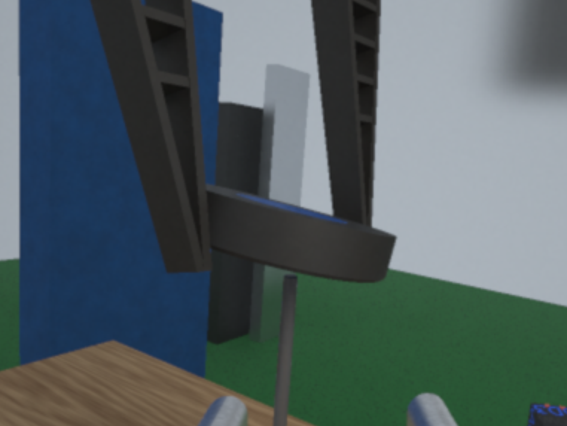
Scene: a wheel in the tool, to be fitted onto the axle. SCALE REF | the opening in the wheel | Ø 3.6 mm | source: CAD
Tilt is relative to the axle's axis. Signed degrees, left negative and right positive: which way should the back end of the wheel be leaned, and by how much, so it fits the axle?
-10°

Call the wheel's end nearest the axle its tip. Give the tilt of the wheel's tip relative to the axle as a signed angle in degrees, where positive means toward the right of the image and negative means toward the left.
-10°

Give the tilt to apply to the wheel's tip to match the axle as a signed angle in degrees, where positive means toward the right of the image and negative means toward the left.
+10°

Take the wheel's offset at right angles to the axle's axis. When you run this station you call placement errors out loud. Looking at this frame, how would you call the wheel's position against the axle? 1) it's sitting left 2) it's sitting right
1

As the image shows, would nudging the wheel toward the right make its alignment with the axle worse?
No

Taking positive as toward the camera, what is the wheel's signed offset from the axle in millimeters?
+8 mm

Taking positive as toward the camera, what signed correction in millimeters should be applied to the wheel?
-8 mm

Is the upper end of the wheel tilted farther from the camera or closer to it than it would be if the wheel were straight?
farther

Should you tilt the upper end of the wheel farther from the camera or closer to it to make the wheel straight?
closer

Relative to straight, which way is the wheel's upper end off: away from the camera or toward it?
Its upper end is off away from the camera.
